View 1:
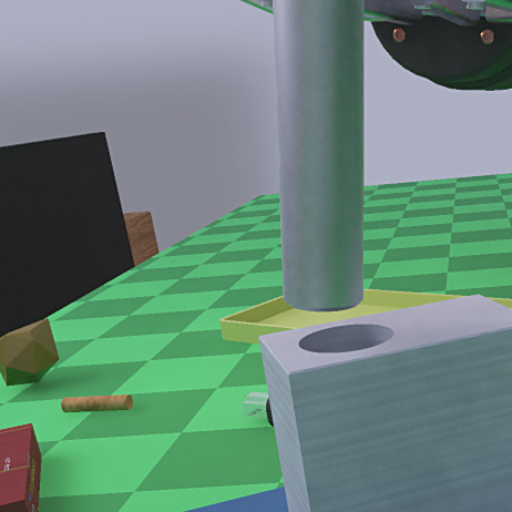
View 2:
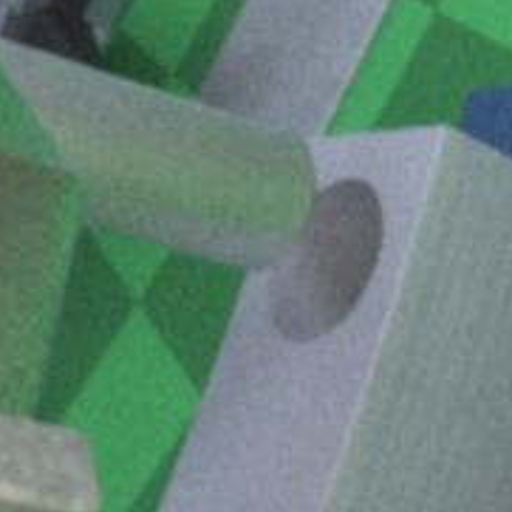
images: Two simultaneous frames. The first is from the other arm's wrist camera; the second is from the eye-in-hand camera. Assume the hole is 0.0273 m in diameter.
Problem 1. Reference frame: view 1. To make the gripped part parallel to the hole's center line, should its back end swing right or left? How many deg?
Left, 7°

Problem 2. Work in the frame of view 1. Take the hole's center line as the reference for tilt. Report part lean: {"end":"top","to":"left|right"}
{"end":"top","to":"right"}

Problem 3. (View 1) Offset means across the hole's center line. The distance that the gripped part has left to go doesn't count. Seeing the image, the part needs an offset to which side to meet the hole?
The right

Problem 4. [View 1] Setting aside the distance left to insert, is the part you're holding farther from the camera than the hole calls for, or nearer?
Nearer

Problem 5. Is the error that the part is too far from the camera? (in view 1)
No
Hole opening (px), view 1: [346, 337]
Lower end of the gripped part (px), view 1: [323, 302]
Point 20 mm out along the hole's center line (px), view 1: [337, 268]
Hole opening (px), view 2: [323, 259]
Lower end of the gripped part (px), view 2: [279, 204]
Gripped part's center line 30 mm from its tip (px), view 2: [112, 155]
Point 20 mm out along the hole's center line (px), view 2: [225, 216]
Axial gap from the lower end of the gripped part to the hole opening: 0.0112 m
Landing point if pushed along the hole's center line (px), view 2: [333, 228]
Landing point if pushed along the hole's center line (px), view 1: [329, 341]

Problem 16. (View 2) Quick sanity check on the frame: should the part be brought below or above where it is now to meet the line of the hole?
Below
